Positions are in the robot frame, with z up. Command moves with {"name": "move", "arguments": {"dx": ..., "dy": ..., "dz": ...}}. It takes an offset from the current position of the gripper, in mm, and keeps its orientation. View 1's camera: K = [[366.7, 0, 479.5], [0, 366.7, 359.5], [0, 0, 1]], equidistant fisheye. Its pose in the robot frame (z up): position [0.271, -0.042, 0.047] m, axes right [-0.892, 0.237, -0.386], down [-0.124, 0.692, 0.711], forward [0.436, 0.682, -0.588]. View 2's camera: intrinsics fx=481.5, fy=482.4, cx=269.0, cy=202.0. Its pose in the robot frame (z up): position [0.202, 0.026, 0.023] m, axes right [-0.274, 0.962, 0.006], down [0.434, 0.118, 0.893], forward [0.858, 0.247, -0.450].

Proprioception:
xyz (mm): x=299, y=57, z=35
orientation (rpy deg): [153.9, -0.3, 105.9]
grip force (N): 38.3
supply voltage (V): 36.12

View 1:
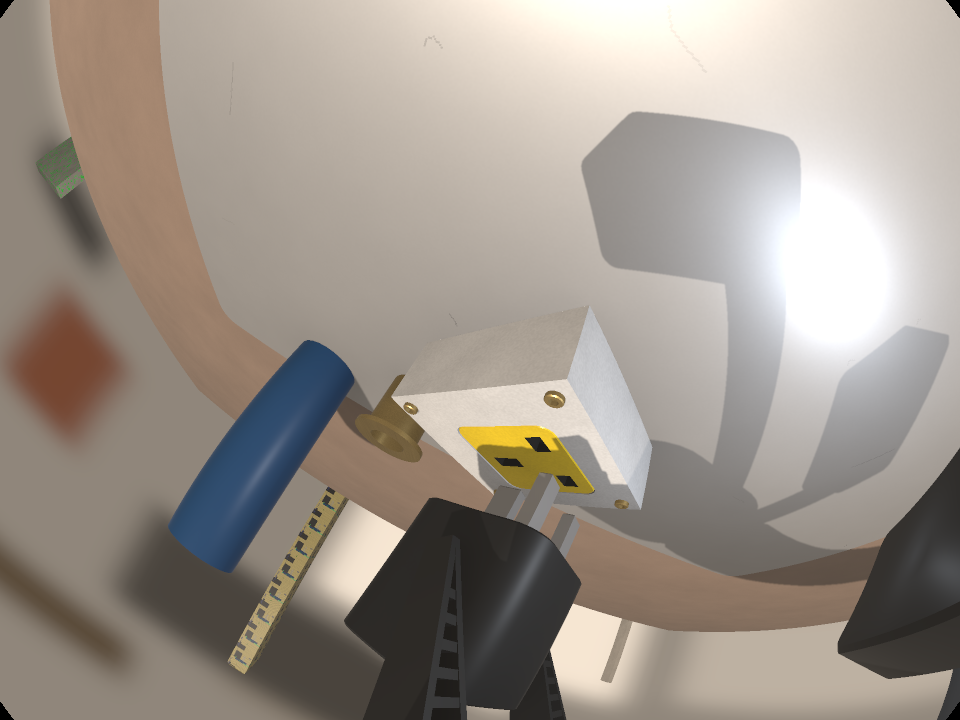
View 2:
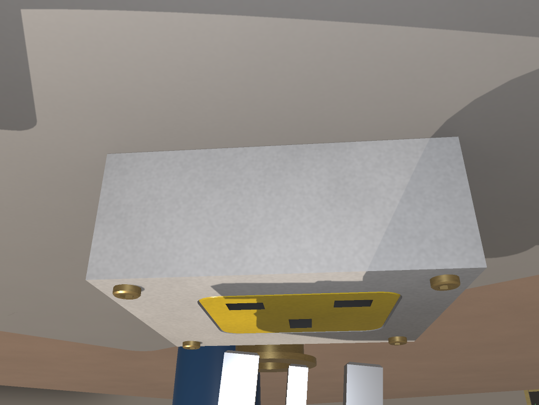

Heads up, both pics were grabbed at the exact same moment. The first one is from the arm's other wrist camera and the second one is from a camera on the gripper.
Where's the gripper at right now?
x=299, y=57, z=35
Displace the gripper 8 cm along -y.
{"name": "move", "arguments": {"dx": 0, "dy": -80, "dz": 0}}
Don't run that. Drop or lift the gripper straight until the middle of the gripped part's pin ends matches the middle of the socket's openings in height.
{"name": "move", "arguments": {"dx": 0, "dy": 0, "dz": -11}}
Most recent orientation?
[153.9, -0.3, 105.9]
